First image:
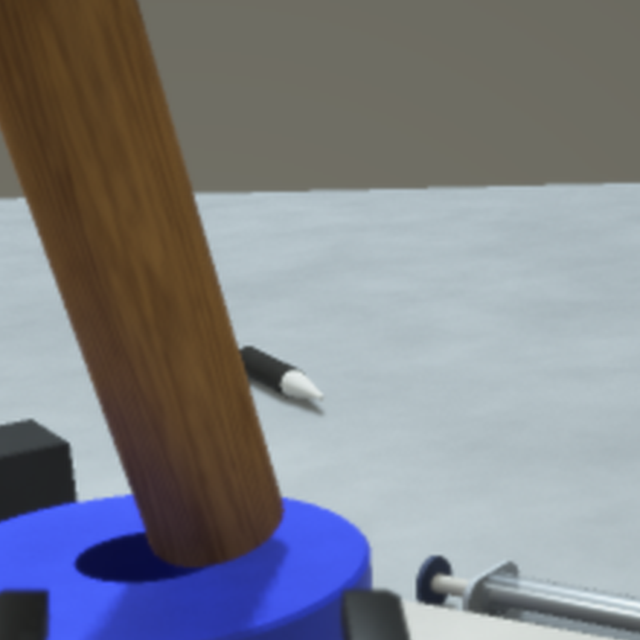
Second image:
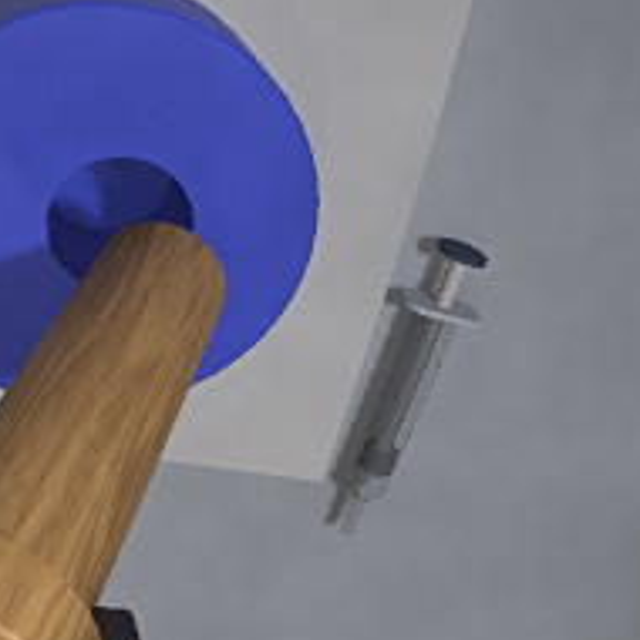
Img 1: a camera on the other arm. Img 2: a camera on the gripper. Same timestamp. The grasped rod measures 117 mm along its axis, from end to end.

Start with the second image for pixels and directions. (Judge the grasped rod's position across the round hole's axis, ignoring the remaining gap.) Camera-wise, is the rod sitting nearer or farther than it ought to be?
farther
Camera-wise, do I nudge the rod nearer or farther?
nearer
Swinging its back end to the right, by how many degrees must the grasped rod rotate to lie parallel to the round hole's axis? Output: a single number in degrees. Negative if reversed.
18.5
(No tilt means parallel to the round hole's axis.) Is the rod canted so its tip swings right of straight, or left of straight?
Right
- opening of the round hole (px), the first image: (150, 555)
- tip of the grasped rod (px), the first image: (216, 522)
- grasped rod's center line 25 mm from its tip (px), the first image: (179, 408)
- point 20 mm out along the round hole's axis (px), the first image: (138, 449)
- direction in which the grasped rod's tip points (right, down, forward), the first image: [0.27, 0.76, 0.60]
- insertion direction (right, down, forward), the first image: [0.10, 0.93, 0.36]
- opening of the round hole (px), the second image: (120, 225)
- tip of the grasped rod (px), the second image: (160, 283)
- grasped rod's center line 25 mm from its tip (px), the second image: (129, 340)
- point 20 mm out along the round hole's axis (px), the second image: (131, 269)
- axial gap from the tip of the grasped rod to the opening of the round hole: 4.6 mm
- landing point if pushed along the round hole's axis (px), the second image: (157, 273)
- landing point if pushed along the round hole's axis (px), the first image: (218, 546)
